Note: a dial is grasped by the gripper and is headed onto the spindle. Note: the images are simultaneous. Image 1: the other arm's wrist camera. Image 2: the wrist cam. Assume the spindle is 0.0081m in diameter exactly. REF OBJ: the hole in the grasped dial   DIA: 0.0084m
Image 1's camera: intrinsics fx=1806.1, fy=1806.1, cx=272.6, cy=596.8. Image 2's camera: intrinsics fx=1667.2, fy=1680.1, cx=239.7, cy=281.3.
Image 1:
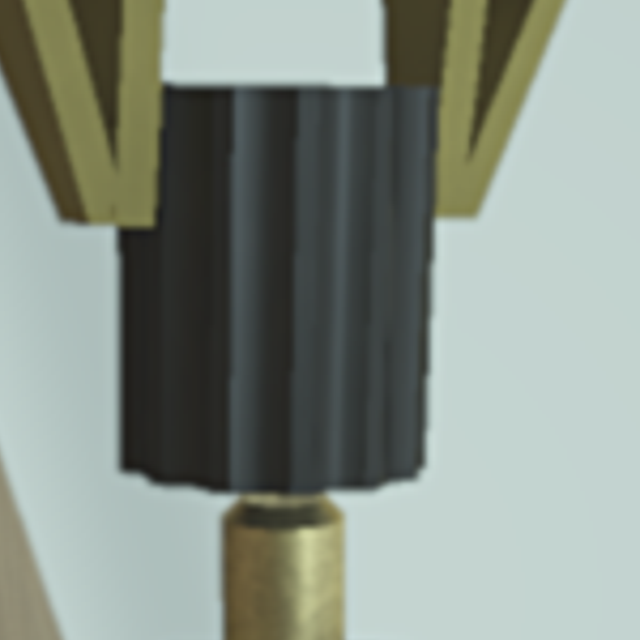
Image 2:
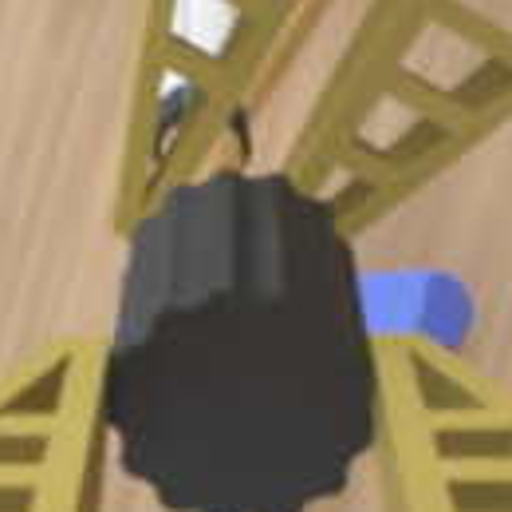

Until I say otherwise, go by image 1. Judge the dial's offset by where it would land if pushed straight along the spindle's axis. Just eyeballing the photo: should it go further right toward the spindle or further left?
It should go further right.
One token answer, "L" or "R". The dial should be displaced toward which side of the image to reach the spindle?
R
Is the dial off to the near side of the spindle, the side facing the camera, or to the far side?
near
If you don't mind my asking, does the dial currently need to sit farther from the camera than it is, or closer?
farther
